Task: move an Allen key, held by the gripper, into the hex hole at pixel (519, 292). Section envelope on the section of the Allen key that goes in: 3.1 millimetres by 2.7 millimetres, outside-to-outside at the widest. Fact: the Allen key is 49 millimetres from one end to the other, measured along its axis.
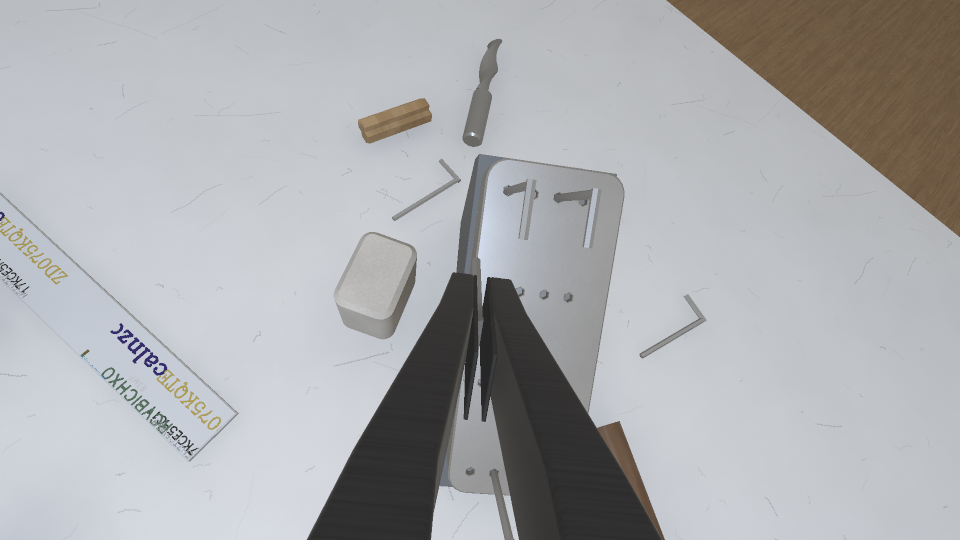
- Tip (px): [476, 260]
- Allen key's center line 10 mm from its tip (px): [476, 271]
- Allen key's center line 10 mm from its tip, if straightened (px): [478, 264]
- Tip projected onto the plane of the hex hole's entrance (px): [470, 254]
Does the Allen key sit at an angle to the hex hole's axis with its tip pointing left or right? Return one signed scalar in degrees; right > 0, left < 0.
5
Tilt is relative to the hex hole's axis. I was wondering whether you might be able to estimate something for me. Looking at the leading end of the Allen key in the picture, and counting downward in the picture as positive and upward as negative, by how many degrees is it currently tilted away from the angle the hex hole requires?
-13°
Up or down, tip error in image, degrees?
Up 13°
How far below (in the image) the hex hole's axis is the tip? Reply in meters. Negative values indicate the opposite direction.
-0.015
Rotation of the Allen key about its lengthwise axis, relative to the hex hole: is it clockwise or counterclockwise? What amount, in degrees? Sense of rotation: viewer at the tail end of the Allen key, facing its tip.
Can't tell exactly from this view: somewhere between 25° clockwise and 6° counterclockwise. A closer look or another angle would help.
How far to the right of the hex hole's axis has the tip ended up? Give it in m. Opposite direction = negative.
-0.020
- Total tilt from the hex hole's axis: 14°
